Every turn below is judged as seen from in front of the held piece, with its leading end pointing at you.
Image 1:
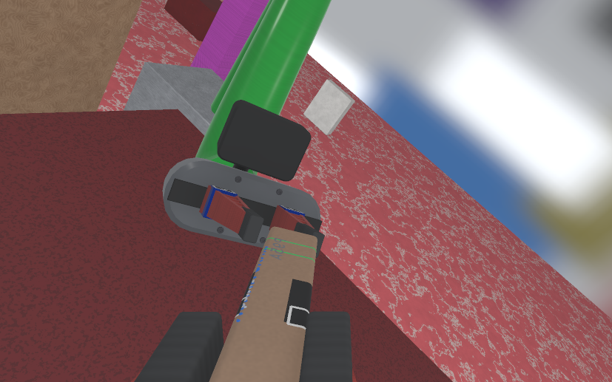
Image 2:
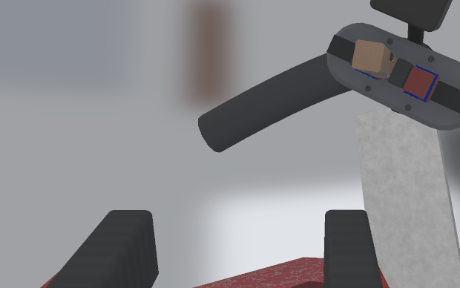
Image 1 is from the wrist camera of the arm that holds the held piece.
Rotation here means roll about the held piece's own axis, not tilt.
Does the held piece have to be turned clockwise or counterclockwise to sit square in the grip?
Clockwise
